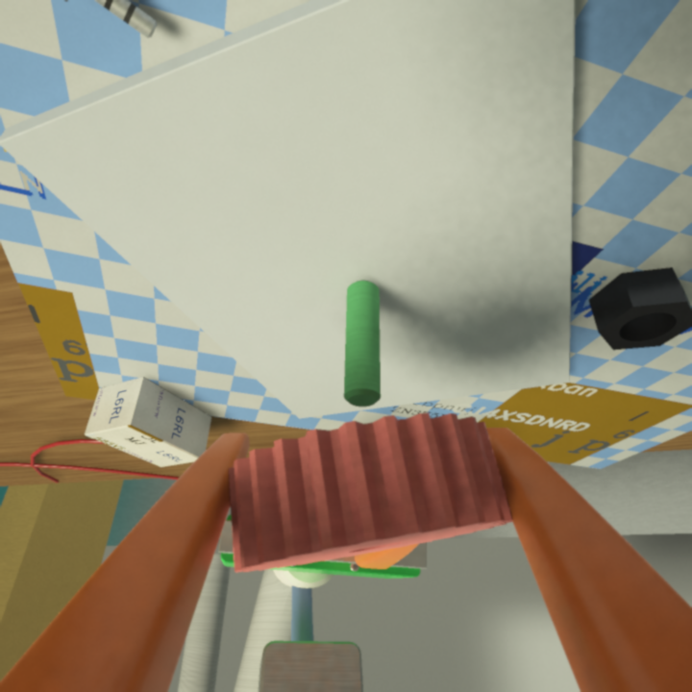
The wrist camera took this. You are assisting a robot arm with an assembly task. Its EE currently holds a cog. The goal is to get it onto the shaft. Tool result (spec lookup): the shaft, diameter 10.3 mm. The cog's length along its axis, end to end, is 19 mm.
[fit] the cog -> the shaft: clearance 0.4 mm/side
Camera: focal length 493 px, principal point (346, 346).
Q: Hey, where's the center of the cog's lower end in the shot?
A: (358, 455)

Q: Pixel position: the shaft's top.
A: (362, 400)

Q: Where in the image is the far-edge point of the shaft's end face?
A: (362, 407)

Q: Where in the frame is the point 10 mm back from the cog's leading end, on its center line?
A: (366, 501)

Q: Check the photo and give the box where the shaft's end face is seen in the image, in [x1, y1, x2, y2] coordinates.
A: [348, 394, 376, 407]

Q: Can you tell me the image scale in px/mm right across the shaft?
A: 3.6

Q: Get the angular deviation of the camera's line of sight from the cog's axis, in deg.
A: 78

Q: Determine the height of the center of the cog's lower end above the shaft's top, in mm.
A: 21.4

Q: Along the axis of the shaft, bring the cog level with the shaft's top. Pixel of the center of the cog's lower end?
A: (359, 372)

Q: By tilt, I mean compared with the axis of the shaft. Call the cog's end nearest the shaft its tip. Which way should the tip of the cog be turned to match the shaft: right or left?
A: Right

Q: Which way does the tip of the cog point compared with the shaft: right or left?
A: Left

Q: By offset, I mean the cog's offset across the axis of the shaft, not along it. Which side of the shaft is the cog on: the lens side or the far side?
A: the lens side

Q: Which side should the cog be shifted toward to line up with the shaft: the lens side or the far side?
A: the far side

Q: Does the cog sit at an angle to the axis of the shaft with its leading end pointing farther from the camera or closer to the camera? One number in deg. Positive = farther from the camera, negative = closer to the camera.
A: -7
